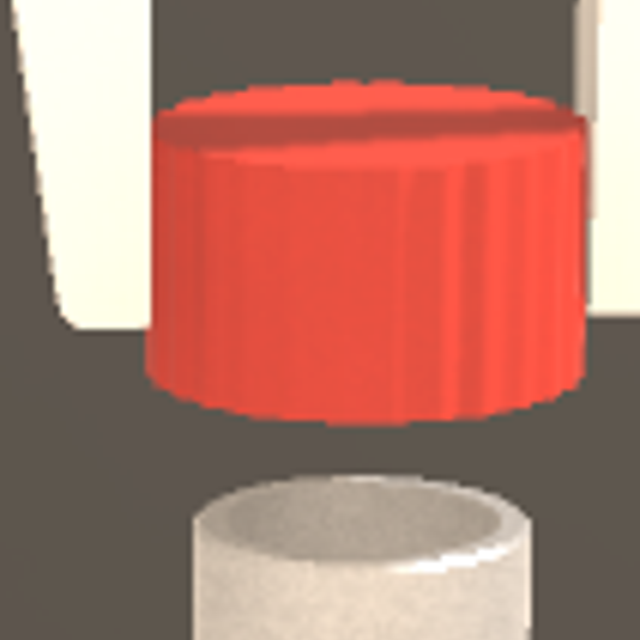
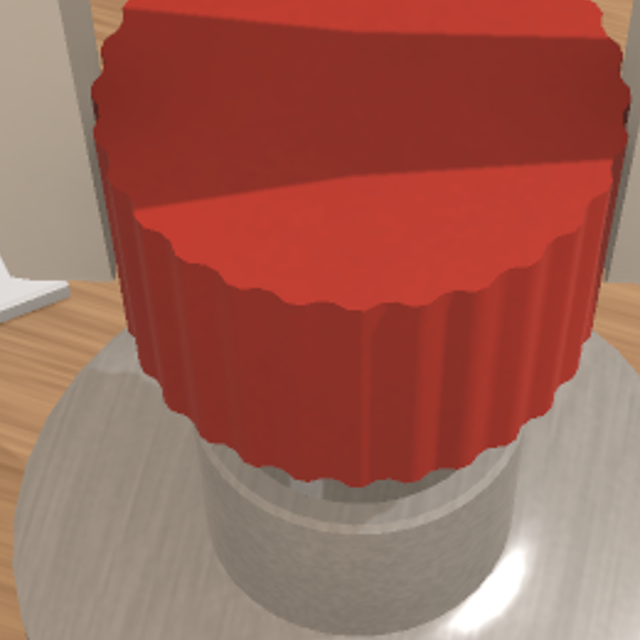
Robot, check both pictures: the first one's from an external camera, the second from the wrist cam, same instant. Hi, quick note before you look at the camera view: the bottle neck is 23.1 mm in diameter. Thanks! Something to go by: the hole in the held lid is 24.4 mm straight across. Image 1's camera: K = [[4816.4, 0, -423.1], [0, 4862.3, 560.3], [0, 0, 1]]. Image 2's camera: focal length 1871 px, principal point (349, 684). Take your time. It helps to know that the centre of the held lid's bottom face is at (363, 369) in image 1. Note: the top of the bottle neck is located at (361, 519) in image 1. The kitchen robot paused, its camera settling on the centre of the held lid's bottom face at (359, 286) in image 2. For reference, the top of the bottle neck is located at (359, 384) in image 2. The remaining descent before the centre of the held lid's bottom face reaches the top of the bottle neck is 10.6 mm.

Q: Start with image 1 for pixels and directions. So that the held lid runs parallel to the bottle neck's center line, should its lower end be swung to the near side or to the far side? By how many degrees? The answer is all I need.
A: 0°
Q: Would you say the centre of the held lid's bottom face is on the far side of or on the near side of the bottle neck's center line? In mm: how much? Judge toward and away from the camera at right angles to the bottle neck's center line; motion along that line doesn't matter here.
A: 0.1 mm to the near side
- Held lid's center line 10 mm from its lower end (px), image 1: (364, 224)
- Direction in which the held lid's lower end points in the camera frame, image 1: [0.03, 0.96, 0.28]
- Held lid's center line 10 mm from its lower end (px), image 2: (360, 177)
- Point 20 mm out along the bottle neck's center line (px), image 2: (360, 183)
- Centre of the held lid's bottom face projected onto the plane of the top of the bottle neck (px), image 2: (359, 385)
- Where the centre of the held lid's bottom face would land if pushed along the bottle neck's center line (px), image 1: (361, 519)
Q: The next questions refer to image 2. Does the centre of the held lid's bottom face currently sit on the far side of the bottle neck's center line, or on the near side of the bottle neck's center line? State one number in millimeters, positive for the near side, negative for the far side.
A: 0.1
